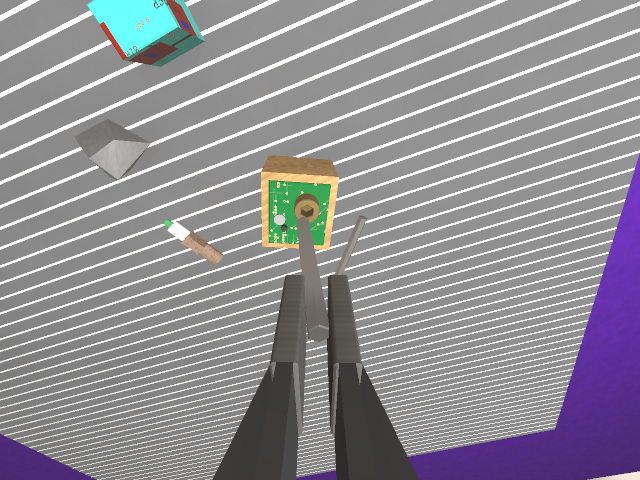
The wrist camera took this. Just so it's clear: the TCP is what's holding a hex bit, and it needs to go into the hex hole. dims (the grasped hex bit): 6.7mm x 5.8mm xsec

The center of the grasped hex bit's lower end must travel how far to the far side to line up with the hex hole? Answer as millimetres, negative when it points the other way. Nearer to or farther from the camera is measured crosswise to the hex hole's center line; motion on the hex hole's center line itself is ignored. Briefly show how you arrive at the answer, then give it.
Tip at x=302, y=222, hex hole at x=307, y=211
Gap along the axis ≈ 8.1 mm
Pushed straight in, it lands at x=302, y=215
Its miss has a component of 3.6 px to the far side
Scale that way ≈ 1.74 px/mm
Offset = 3.6 / 1.74 = 2.1 mm
Answer: -2.1
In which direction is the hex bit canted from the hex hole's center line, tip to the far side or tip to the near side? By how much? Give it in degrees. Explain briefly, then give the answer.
If it were straight, the hex bit would be seen about 26° from end-on
It's seen about 25° from end-on
Its back end leans 26 - 25 = 1° to the near side, so its tip points to the far side
Answer: 1° to the far side
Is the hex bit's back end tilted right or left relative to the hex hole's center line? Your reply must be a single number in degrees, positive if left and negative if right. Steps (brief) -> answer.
Tip at x=302, y=222
50 mm back along its center line: x=312, y=286
If it were straight, that would be at x=304, y=289
The difference has a component of 7.7 px right
At about 3.03 px/mm, that's 7.7 / 3.03 = 2.5 mm
Its back end leans asin(2.5 / 50) = 3° that way, so its tip points left
Answer: -3
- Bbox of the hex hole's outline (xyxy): [301, 205, 313, 217]
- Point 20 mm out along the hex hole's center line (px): x=308, y=229
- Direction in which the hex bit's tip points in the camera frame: [-0.09, -0.48, 0.87]
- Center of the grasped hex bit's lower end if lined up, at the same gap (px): x=307, y=218
